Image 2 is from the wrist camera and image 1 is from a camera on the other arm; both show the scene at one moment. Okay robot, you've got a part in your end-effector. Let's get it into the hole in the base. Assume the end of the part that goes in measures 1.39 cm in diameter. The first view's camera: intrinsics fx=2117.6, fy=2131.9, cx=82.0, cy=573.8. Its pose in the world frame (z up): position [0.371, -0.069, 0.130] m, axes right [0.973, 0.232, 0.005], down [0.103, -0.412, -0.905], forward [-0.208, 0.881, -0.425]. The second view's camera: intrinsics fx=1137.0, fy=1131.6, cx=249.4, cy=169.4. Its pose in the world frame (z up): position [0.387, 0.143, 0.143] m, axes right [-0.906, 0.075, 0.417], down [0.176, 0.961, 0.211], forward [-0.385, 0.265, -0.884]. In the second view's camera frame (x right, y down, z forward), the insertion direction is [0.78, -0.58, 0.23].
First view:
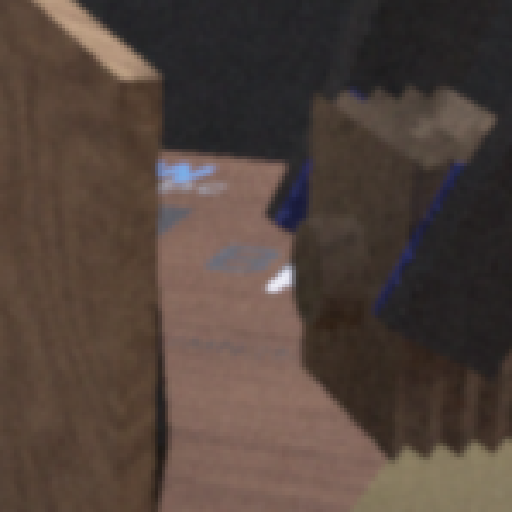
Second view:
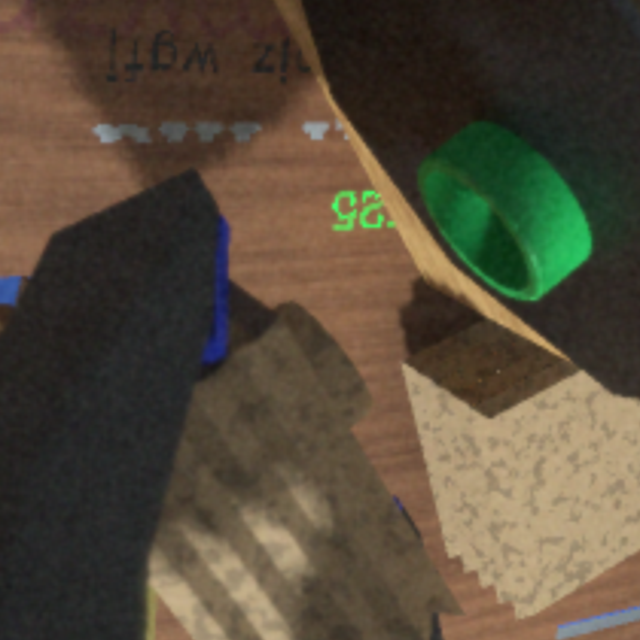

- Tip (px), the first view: (306, 274)
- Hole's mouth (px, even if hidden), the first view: (140, 303)
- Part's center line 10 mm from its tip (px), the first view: (380, 269)
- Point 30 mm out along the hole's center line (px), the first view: (365, 288)
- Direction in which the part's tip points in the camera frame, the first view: [-0.98, 0.09, -0.20]
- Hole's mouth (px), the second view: (475, 231)
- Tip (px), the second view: (329, 353)
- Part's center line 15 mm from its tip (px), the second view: (210, 448)
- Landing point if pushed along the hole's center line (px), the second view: (486, 227)
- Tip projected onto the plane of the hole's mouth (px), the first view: (143, 284)
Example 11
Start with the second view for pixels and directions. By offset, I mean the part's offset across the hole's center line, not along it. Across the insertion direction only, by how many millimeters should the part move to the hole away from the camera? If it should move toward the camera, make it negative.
+3.2 mm
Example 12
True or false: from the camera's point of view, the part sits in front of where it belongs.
True
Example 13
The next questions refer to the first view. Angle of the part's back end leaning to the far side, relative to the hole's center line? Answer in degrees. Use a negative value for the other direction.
0.0
